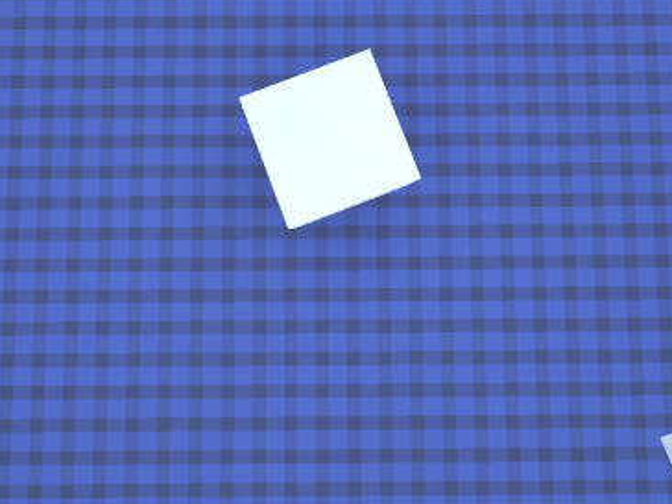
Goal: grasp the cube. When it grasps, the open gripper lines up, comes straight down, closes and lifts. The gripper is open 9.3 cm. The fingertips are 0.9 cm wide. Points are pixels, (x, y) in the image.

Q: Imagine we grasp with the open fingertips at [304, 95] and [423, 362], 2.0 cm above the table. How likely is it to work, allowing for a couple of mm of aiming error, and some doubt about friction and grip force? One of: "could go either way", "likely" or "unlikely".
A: could go either way
